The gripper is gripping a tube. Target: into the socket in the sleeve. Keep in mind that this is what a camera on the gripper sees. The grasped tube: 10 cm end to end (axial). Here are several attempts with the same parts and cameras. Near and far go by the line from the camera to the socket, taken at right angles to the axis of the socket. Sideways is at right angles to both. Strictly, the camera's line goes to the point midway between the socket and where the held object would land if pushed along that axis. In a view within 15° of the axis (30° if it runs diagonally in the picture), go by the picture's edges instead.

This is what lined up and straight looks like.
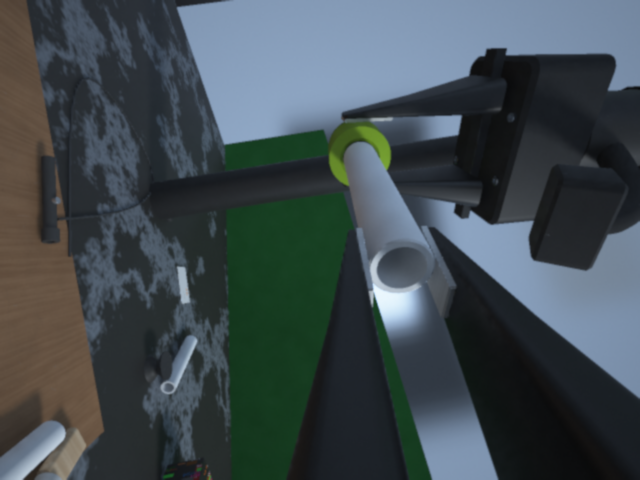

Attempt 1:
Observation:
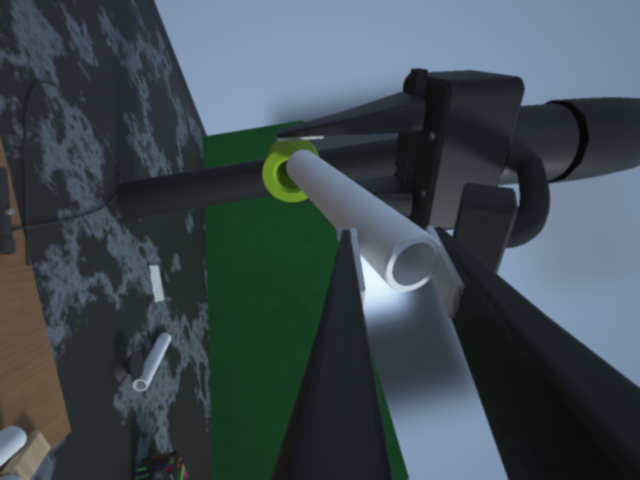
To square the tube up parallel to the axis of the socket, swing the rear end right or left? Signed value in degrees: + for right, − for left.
-17

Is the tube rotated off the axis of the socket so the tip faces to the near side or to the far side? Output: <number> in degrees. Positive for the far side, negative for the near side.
+6

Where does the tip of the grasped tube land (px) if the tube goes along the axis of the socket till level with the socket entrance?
(302, 160)

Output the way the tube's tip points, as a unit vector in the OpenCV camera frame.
[-0.33, -0.44, 0.84]

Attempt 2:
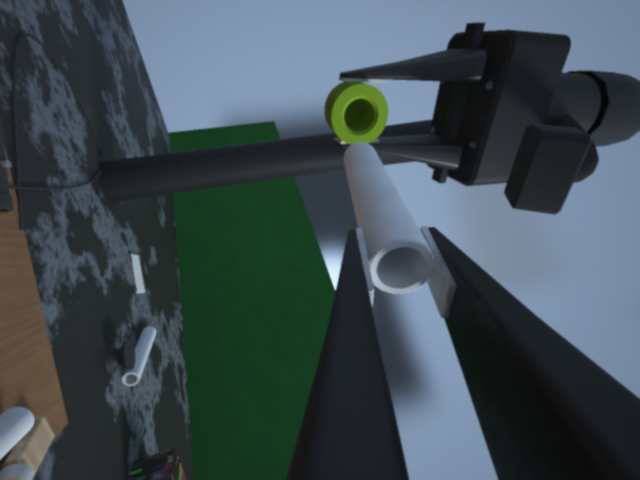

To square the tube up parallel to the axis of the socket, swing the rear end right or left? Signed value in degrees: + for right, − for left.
+9

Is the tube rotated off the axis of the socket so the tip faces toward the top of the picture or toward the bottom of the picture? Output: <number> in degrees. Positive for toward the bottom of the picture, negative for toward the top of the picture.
0

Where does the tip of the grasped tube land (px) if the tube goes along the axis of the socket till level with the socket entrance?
(350, 148)

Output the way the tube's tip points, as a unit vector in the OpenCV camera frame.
[0.00, -0.50, 0.87]

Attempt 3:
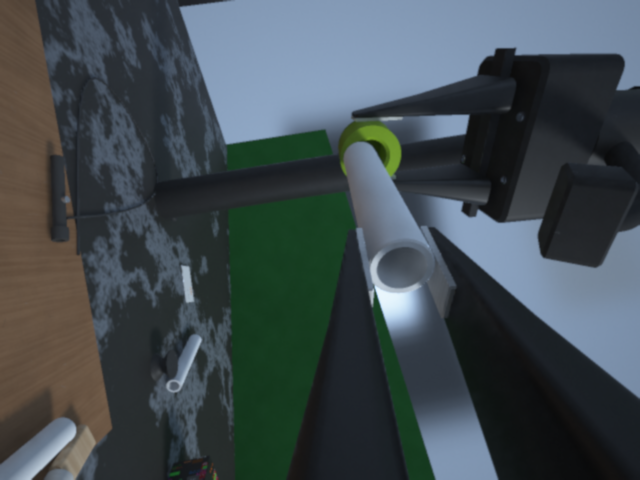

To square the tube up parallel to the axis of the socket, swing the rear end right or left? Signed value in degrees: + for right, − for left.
0

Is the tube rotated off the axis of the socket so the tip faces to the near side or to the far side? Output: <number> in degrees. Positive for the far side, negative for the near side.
0

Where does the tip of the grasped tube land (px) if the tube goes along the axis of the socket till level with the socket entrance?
(359, 157)

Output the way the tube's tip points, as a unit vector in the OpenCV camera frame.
[0.00, -0.50, 0.87]

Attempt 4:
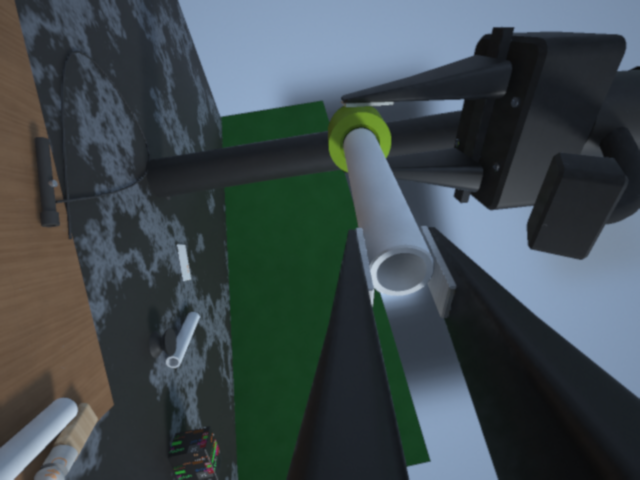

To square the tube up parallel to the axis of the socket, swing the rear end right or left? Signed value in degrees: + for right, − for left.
0

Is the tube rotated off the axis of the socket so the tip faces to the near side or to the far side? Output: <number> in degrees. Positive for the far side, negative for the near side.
0

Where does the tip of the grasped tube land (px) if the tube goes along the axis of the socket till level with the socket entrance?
(359, 144)

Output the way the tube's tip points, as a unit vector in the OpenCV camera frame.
[0.00, -0.57, 0.82]

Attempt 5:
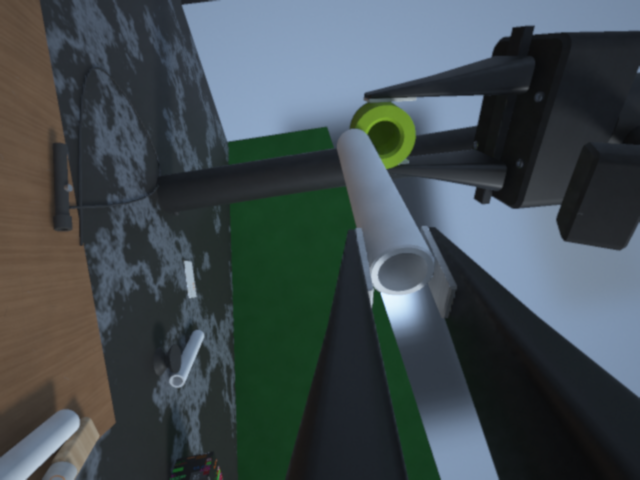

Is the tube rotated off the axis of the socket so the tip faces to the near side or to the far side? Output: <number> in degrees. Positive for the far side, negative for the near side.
-5

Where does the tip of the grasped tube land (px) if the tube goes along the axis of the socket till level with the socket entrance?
(353, 144)

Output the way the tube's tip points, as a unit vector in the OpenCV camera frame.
[-0.04, -0.56, 0.82]

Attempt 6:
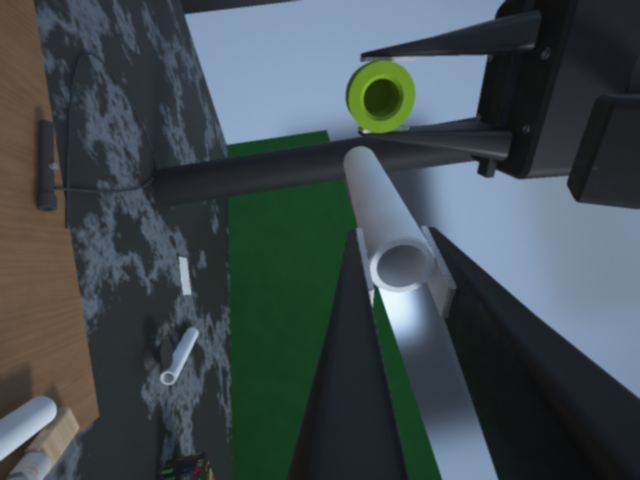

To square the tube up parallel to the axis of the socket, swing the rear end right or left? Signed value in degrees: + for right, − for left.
0

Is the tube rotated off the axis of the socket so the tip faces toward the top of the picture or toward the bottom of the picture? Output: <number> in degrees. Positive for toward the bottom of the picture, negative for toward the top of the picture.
0

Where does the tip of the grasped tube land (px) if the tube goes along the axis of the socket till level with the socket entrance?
(359, 162)

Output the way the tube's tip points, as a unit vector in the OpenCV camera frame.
[0.01, -0.47, 0.88]

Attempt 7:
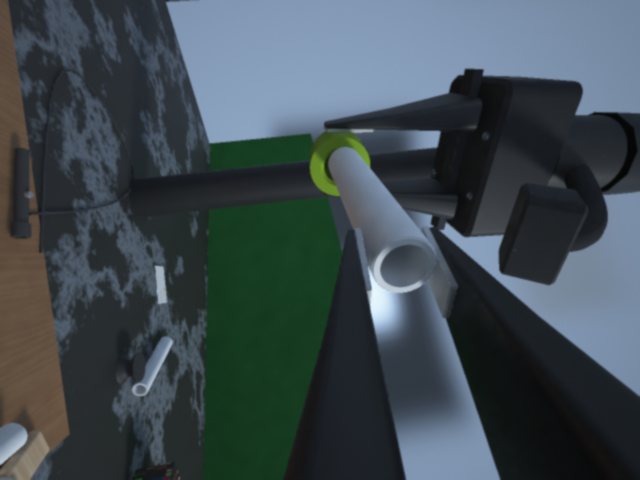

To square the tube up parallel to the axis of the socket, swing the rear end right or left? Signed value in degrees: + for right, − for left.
-4

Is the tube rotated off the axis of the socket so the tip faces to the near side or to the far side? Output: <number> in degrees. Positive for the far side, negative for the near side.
0

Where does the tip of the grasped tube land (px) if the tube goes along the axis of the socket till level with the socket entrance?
(344, 162)

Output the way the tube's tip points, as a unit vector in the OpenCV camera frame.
[-0.08, -0.47, 0.88]
